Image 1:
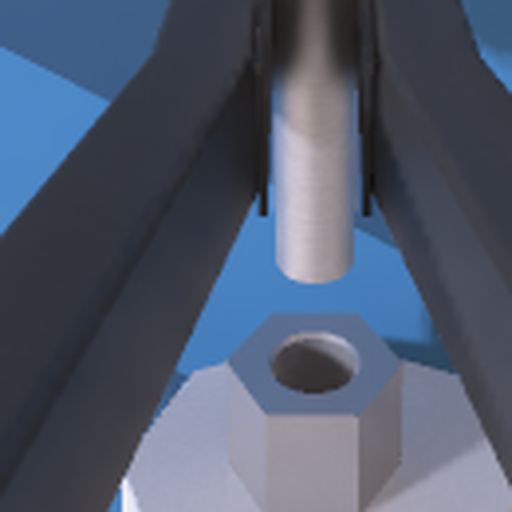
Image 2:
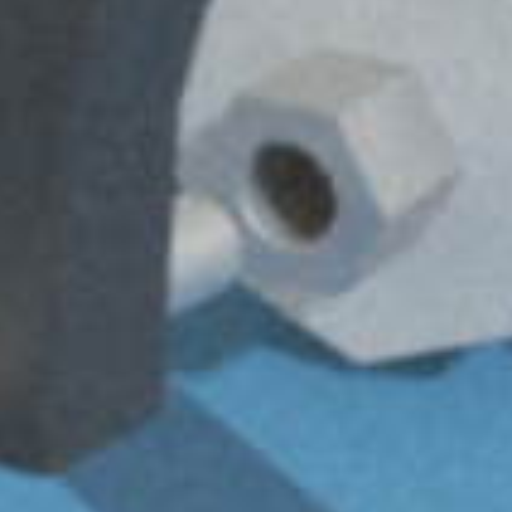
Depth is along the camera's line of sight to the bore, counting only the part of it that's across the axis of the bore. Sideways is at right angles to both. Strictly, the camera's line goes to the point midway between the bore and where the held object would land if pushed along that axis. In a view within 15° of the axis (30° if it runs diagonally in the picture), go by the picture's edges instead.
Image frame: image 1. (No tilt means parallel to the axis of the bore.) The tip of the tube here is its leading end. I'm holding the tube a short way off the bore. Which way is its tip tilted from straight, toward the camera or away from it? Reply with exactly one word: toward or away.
away
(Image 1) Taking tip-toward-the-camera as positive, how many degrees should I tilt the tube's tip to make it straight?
4 degrees
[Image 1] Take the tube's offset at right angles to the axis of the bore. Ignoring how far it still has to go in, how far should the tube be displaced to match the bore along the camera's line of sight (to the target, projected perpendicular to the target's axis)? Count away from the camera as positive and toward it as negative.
+0.7 mm
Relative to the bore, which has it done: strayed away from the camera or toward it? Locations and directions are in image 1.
toward
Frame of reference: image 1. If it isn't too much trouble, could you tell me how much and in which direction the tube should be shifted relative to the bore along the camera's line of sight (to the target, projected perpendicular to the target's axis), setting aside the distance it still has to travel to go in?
0.7 mm away from the camera
